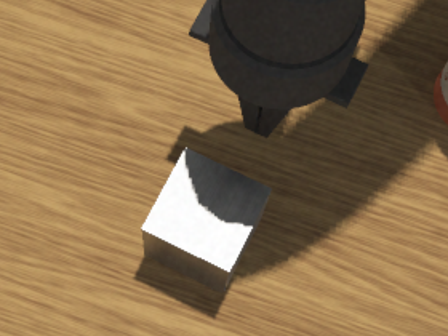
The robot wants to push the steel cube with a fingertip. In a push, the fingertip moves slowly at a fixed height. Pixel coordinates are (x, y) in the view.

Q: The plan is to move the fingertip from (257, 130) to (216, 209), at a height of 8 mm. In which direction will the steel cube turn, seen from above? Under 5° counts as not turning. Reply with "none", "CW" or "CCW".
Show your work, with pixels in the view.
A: In the view, it goes mostly down.
The center of mass is at (204, 223). Projected to the push's height, it's at (203, 233).
The push's line passes through the center of mass.
Pushing down, through the center of mass, slides it with almost no turn.
Answer: none
